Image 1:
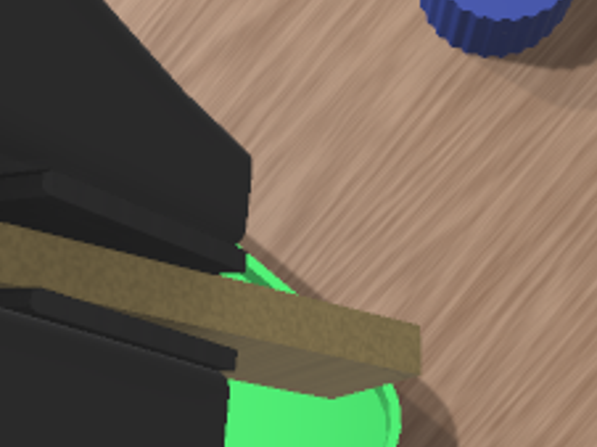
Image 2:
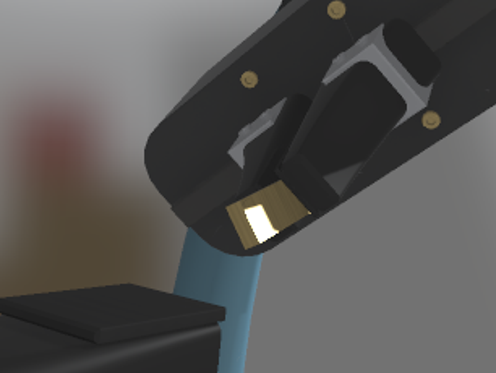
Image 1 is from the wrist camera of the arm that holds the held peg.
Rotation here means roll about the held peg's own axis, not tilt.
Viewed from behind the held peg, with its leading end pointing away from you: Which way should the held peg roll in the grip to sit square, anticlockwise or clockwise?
clockwise
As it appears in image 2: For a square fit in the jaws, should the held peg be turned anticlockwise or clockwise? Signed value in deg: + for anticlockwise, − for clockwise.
9
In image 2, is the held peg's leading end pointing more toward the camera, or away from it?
toward
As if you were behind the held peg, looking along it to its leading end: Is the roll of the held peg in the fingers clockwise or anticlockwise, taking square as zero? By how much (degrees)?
anticlockwise, 9 degrees
